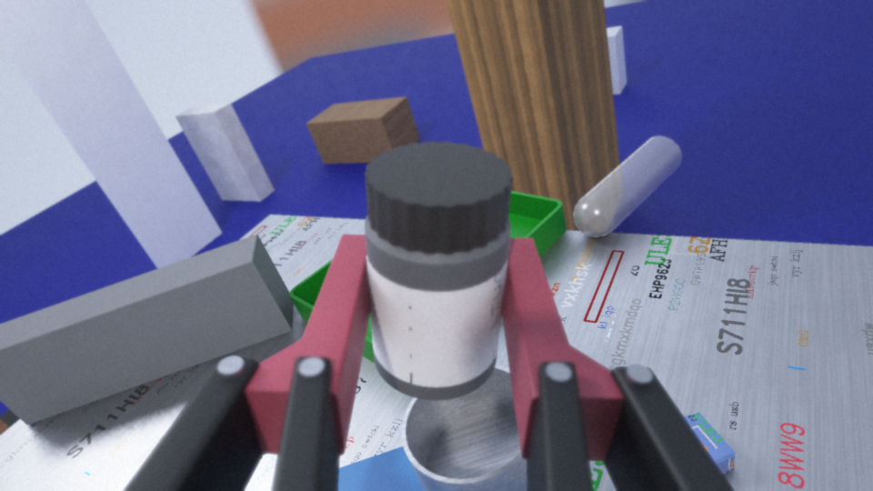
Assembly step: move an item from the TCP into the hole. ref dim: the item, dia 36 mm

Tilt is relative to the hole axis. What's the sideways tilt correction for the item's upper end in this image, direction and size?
Left, 16°

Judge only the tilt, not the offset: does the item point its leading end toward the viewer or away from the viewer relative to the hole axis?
away

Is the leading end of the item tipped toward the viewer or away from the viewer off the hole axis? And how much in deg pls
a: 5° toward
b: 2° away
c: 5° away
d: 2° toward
c

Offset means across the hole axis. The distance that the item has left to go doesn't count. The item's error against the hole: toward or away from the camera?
Away

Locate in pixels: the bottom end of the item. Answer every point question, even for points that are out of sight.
(435,356)

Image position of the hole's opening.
(469,417)

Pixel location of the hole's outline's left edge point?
(406,442)

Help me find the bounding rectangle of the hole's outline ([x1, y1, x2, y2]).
[405, 366, 535, 478]

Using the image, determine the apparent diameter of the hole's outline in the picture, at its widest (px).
134

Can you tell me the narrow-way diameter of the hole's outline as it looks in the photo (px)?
107

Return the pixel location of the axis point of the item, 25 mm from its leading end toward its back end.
(436,290)

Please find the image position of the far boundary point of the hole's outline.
(451,372)

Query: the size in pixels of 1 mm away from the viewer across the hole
2.5

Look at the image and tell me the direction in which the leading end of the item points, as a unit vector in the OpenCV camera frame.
[-0.02, 0.83, 0.55]

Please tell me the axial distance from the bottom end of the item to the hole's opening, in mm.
26.9

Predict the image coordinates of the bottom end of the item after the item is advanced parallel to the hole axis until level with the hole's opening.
(457,414)
